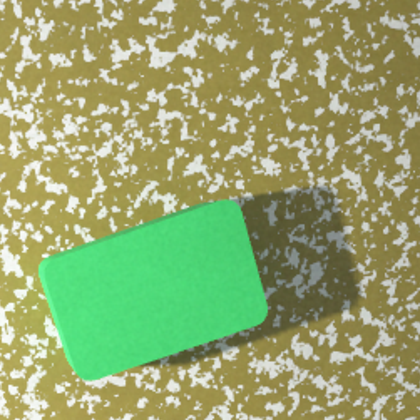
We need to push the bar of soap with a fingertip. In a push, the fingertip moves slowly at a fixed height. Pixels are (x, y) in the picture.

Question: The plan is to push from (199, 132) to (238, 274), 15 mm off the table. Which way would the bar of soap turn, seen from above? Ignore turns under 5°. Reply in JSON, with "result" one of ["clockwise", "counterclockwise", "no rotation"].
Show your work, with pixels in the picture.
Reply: In the picture, it goes mostly down.
The center of mass is at (148, 289).
The push's line passes right of the center of mass.
Pushing down, right of the center of mass, turns it clockwise.
Answer: {"result": "clockwise"}
